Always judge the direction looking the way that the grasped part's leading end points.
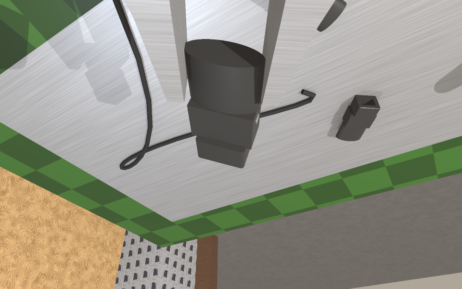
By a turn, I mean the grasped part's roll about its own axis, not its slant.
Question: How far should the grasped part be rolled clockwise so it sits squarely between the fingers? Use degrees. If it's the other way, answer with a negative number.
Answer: -16
